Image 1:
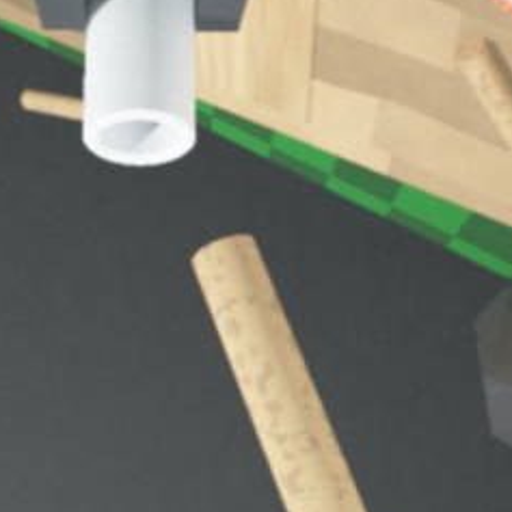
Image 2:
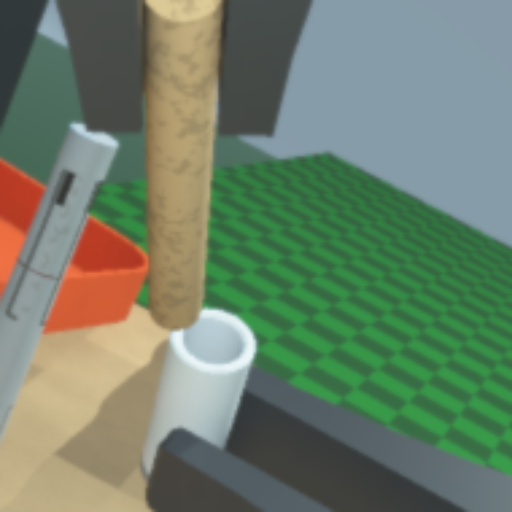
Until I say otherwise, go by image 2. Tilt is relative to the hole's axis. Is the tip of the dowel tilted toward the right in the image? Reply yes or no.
yes
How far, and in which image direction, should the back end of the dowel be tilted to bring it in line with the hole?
5° to the right
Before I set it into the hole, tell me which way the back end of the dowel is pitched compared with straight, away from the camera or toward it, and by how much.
Toward the camera by 19°
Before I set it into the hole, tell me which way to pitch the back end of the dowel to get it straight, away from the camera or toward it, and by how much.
Away from the camera by 19°
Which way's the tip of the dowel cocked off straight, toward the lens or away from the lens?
Away
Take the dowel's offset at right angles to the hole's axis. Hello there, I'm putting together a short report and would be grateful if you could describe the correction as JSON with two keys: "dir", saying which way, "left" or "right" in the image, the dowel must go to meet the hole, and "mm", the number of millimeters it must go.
{"dir": "right", "mm": 6.5}
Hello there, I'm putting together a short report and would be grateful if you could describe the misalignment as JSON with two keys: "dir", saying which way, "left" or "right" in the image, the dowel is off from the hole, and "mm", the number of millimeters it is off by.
{"dir": "left", "mm": 6.5}
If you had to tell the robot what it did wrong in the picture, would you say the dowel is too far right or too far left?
I'd say it's too far left.
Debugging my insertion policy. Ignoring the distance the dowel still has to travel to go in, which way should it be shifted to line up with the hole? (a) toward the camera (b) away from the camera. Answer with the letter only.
b
